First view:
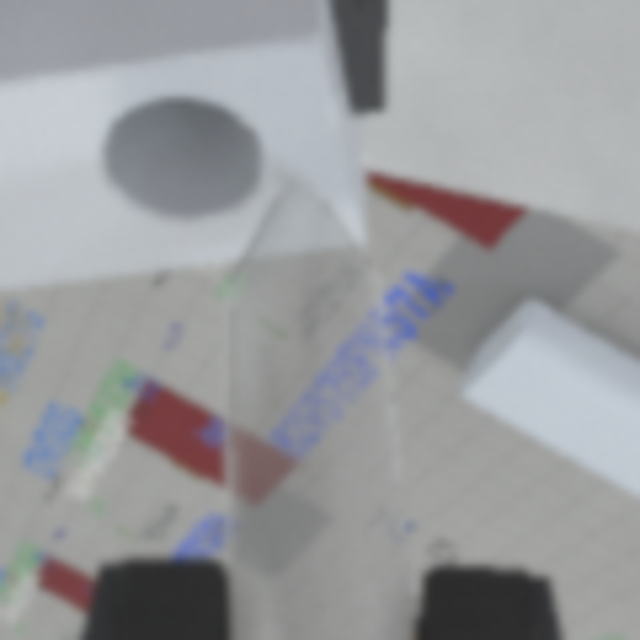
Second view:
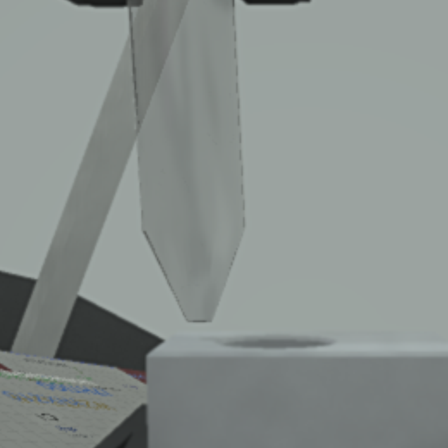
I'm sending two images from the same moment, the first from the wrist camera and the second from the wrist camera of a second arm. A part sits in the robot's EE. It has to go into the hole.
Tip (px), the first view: (298,192)
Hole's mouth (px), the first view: (183,163)
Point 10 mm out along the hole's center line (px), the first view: (177,232)
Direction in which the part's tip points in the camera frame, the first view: [-0.05, -0.78, 0.63]
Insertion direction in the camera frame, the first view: [-0.01, -0.77, 0.63]
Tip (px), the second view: (199,321)
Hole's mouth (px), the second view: (276,341)
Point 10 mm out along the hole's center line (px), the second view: (275,273)
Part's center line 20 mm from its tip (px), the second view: (192,187)
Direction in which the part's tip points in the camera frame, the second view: [0.04, 0.99, 0.12]
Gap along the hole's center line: 3 mm
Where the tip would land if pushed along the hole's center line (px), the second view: (200,338)
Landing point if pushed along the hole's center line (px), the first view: (299,175)
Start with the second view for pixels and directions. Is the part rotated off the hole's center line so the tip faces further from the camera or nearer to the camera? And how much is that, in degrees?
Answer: 0.8 deg nearer
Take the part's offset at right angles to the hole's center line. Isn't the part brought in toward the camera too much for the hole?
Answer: No
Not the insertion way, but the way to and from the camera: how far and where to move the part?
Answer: 5 mm closer to the camera
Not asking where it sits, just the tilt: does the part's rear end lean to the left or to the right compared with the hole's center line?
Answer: Left
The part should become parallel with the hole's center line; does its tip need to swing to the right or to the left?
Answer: Left
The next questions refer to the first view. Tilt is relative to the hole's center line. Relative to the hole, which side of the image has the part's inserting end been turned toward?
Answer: Left
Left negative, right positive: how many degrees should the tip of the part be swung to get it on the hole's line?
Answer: 2.6°
